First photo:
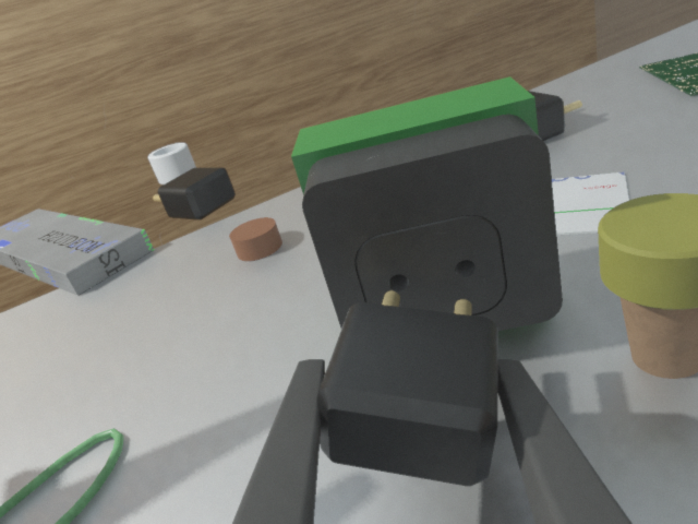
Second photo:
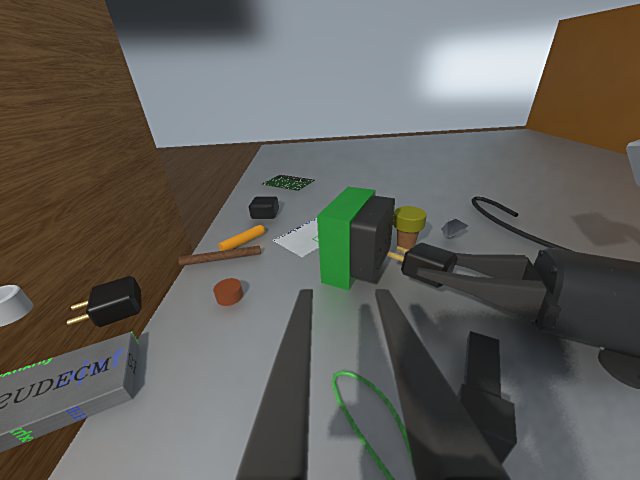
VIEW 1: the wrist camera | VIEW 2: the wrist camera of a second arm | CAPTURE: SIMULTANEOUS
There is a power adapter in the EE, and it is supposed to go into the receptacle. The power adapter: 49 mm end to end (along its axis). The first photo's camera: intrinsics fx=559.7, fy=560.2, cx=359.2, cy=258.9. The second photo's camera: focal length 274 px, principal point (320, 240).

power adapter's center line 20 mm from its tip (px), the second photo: (414, 258)
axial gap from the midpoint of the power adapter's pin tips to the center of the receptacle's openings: 9 mm
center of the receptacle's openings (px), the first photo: (431, 275)
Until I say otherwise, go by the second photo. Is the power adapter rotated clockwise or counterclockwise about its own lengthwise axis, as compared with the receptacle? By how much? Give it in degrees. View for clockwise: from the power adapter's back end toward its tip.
clockwise, 14.0 degrees
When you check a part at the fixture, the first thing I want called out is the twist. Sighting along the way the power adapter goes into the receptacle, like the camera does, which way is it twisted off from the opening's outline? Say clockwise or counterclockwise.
clockwise
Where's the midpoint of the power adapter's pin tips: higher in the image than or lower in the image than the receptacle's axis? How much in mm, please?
lower, 3 mm
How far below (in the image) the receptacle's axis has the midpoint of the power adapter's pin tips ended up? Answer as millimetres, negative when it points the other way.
+3
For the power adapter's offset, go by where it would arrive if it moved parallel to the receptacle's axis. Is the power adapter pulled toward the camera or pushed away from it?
pulled
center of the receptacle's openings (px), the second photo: (383, 245)
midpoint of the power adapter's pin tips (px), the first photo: (427, 300)
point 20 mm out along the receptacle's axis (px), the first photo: (440, 316)
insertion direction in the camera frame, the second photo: [-0.90, -0.19, 0.40]
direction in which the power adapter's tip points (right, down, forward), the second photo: [-0.78, -0.31, 0.54]
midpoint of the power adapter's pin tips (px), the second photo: (392, 250)
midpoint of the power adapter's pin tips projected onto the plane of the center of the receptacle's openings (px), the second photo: (382, 248)
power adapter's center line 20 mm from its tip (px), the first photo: (418, 350)
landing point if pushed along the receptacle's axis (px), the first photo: (424, 282)
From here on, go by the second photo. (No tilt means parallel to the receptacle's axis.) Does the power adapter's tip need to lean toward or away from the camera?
It needs to lean toward the camera.
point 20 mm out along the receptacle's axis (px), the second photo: (405, 250)
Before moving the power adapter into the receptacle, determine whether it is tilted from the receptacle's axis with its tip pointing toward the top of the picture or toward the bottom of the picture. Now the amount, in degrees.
up, 7.5 degrees
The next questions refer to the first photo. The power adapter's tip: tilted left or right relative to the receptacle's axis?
right
